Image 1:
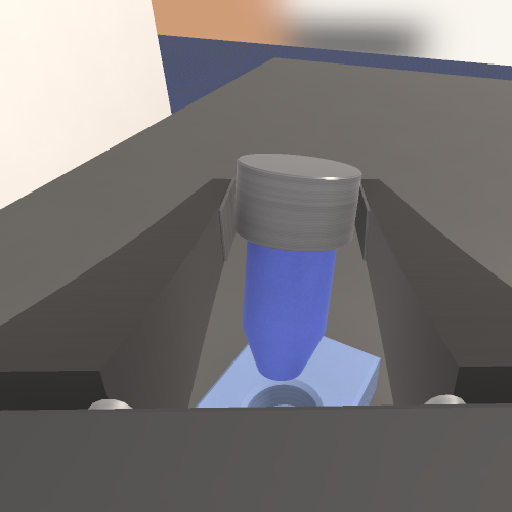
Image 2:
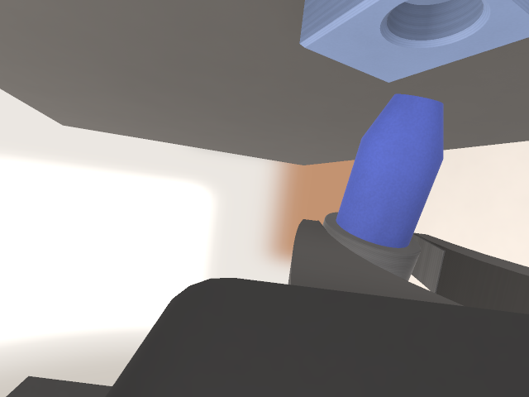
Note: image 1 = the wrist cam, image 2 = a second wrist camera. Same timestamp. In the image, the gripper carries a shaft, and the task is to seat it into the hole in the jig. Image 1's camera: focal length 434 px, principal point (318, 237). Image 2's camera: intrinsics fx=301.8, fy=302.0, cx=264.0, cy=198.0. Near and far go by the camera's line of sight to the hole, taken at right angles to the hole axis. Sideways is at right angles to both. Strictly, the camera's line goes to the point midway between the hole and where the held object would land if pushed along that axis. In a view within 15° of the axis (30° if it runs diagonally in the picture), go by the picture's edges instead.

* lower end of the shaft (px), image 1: (280, 366)
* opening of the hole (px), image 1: (281, 413)
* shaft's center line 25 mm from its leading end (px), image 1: (286, 303)
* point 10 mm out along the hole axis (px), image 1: (280, 397)
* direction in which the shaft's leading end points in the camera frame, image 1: [-0.11, 0.94, 0.32]
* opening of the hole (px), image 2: (431, 24)
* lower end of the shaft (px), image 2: (418, 99)
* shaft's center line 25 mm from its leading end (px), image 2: (393, 168)
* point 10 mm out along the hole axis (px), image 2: (427, 53)
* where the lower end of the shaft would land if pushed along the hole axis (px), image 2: (427, 27)
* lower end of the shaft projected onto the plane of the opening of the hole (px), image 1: (282, 408)
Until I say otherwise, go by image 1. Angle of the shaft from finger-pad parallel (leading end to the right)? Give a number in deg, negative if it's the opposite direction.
-6
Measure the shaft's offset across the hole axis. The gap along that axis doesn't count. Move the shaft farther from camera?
No
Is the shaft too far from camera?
Yes
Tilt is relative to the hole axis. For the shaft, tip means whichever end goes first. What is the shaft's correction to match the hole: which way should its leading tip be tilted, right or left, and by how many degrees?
Right, 7 degrees
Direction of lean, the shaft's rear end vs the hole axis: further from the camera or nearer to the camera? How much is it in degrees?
further, 16 deg
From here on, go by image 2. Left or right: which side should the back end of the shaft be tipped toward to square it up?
Right
